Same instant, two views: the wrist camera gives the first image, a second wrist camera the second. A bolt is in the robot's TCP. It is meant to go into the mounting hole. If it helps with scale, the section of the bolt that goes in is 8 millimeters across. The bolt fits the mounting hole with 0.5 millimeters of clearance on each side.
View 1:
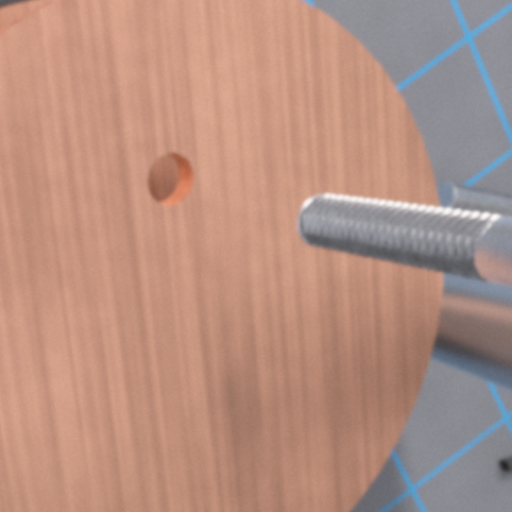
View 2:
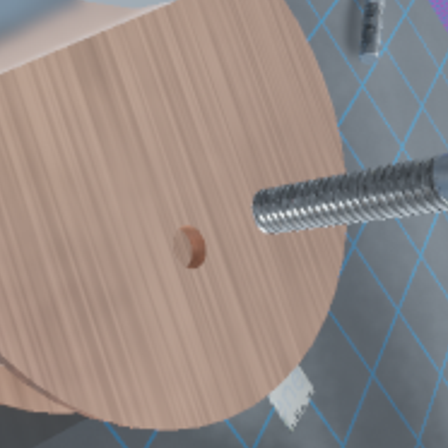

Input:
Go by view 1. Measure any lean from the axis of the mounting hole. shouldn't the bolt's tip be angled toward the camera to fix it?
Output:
yes

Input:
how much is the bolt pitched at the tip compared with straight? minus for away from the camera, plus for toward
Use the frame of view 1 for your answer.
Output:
-2°

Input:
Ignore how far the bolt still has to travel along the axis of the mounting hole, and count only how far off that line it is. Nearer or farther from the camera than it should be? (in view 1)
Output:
farther

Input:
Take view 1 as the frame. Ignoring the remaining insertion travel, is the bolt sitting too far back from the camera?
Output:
Yes.
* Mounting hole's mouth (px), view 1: [170, 179]
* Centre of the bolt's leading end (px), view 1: [318, 220]
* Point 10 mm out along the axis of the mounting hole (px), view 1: [207, 184]
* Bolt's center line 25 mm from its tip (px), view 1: [467, 244]
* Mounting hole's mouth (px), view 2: [190, 246]
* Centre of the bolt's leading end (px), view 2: [265, 211]
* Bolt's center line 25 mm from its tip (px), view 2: [415, 187]
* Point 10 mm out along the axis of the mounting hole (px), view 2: [227, 241]
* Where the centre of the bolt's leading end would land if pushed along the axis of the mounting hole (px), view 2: [159, 231]
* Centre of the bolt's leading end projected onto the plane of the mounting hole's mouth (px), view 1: [206, 201]

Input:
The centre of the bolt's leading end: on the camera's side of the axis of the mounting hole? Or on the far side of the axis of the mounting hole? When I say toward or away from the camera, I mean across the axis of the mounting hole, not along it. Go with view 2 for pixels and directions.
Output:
Camera's side

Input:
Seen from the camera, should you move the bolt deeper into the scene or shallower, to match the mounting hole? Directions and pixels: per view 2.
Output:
Deeper
